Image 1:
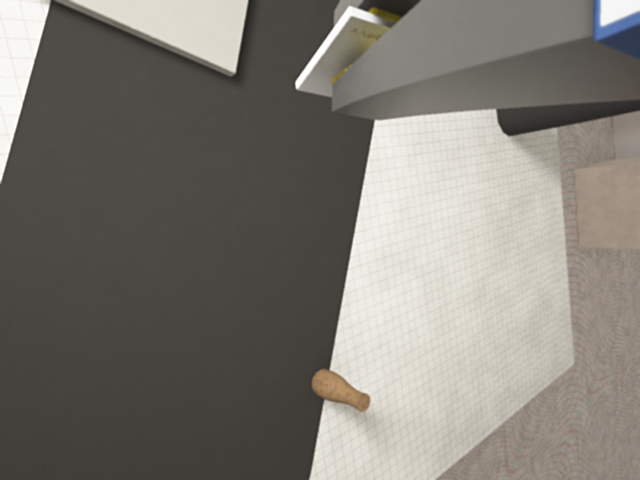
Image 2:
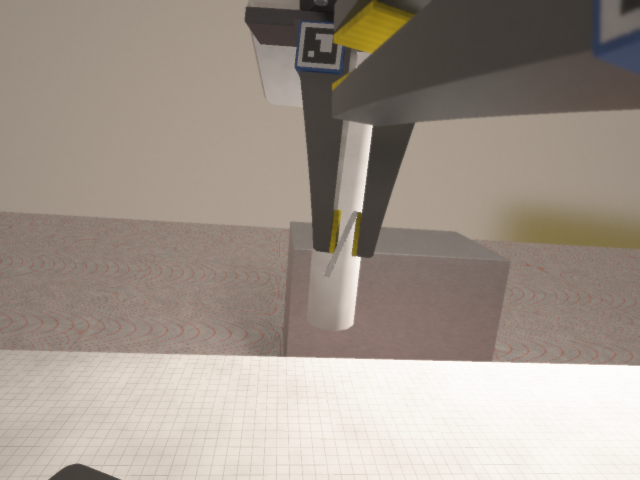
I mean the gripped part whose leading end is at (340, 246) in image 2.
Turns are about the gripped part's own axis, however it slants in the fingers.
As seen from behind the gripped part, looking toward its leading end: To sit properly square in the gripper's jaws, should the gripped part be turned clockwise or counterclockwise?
Clockwise
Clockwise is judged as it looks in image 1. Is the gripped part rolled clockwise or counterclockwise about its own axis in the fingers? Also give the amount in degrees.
18° counterclockwise
